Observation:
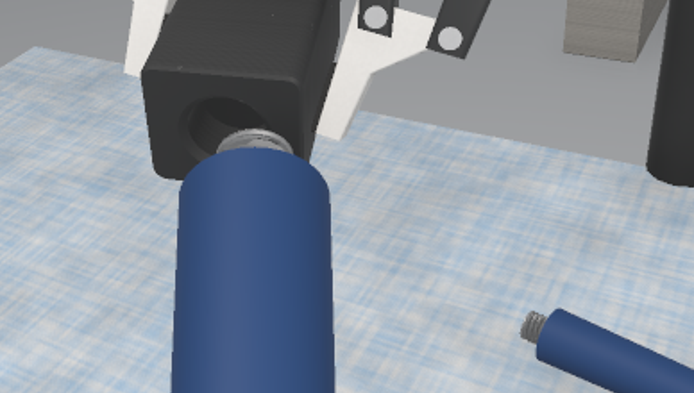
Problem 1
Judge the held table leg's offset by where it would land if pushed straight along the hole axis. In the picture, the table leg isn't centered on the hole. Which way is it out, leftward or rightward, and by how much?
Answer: Rightward, 6.8 mm
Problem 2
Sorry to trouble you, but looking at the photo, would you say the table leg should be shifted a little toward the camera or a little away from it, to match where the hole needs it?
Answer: toward
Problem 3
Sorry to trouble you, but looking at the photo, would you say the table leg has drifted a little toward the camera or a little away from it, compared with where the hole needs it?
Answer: away
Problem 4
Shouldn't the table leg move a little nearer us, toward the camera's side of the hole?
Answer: Yes
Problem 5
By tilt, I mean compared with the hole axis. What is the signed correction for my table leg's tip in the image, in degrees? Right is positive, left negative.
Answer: 12°
